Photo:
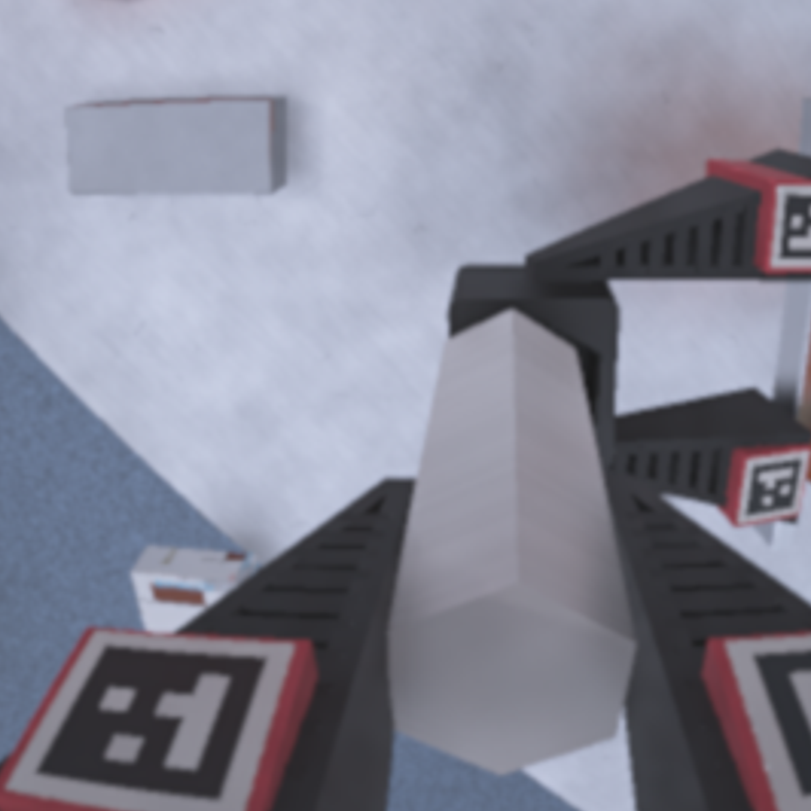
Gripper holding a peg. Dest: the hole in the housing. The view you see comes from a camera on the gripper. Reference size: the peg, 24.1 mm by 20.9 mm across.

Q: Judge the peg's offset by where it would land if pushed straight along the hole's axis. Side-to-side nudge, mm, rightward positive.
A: 4 mm
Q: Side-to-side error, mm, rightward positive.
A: -4 mm
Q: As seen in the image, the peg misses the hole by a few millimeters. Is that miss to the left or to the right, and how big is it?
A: To the left, 4 mm
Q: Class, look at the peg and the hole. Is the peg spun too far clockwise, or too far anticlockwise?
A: clockwise
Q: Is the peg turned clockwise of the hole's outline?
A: Yes.
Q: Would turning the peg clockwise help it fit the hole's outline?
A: No.
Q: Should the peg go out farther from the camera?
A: Yes
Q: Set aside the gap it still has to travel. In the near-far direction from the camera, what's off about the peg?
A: It's too near the camera.
